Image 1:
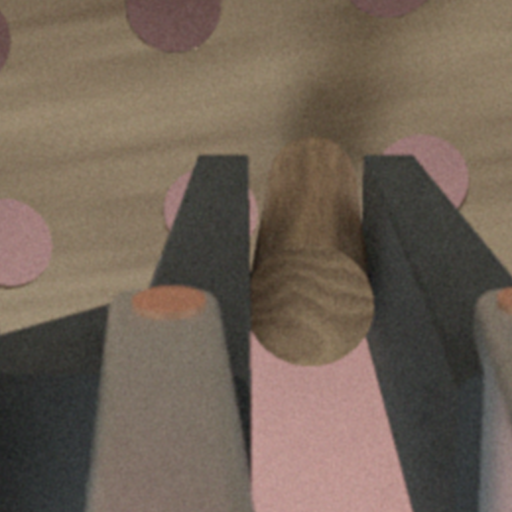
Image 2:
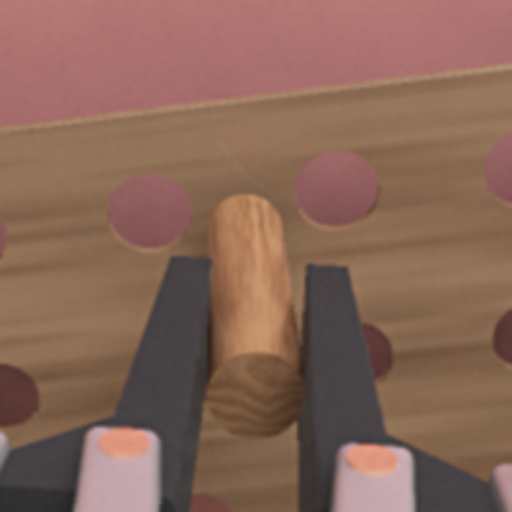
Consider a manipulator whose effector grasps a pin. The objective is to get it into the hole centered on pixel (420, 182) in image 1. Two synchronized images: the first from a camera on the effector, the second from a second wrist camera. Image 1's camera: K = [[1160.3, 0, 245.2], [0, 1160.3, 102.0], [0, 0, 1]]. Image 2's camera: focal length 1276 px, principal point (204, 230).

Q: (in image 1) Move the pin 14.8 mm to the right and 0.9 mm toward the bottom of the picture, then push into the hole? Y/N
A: Yes. It's already straight, so go ahead.
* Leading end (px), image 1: (312, 179)
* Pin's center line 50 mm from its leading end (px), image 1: (309, 301)
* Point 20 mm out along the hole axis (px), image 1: (435, 220)
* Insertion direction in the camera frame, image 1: [0.06, -0.16, 0.99]
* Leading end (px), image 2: (244, 229)
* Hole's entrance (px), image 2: (149, 213)
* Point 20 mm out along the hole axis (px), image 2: (143, 265)
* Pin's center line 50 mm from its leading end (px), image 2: (256, 390)
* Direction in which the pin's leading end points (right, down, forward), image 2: [0.00, -0.38, 0.93]
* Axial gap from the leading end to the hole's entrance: 3.0 mm
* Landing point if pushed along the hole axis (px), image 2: (244, 222)
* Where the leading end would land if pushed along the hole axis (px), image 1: (312, 174)
